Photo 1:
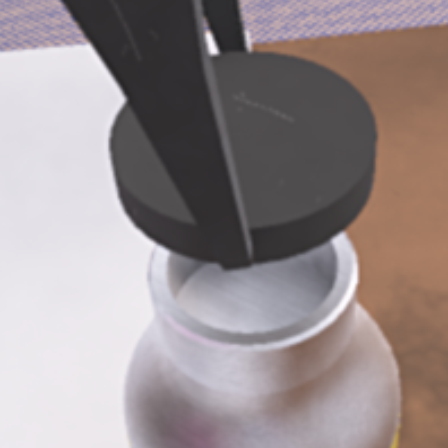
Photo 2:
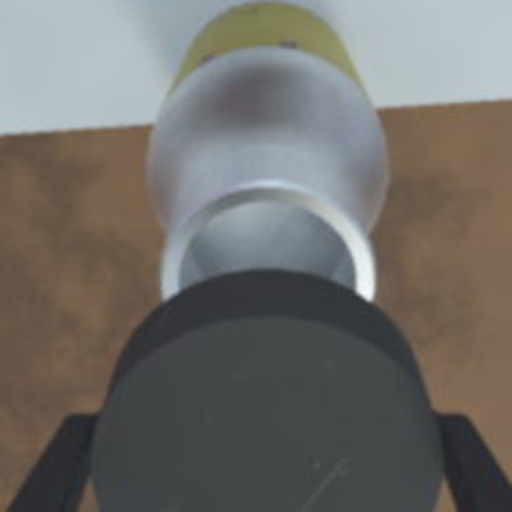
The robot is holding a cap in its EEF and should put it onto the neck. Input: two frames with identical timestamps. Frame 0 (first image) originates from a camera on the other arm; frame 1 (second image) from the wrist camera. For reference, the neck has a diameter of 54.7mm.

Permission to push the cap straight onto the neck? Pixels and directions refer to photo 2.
Yes. It's lined up and straight, so push it straight on.
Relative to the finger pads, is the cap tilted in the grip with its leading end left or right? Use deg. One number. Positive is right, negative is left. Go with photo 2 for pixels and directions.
0
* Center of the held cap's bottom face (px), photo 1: [245, 170]
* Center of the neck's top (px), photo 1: [251, 264]
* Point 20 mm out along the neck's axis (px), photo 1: [247, 210]
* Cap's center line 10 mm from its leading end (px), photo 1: [242, 137]
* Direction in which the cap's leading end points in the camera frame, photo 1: [0.04, 0.64, 0.77]
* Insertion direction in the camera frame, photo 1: [0.04, 0.64, 0.77]
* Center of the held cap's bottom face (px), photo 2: [266, 408]
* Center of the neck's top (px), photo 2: [267, 283]
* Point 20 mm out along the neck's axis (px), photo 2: [267, 349]
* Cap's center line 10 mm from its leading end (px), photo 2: [267, 461]
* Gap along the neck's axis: 33.6 mm
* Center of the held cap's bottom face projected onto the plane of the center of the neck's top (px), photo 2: [267, 284]
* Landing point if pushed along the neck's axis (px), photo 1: [252, 265]
